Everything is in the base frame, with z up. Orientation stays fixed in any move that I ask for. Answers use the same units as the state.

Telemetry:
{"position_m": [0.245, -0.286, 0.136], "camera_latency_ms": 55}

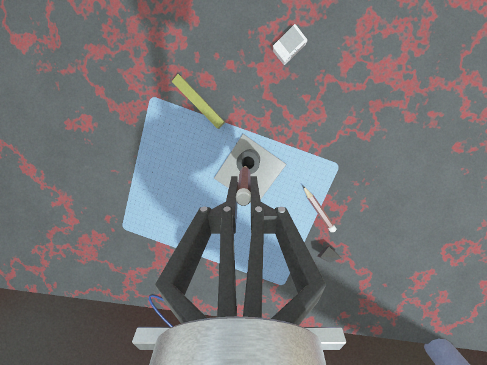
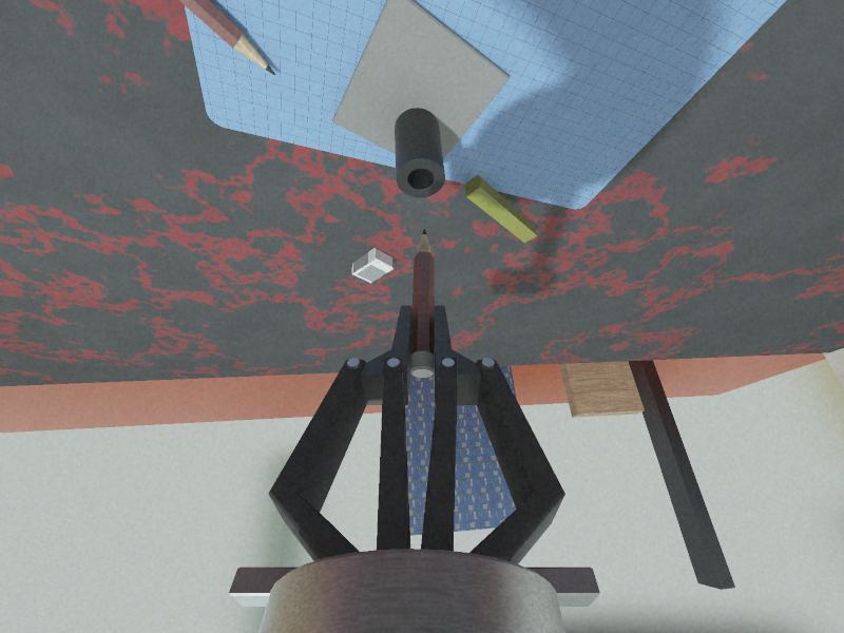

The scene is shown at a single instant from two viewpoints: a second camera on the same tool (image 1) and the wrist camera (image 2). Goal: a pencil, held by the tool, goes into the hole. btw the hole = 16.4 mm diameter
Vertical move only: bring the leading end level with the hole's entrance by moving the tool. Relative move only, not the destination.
[0.000, 0.000, -0.039]
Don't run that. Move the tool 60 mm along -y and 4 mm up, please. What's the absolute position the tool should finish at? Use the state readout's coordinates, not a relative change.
[0.245, -0.346, 0.140]
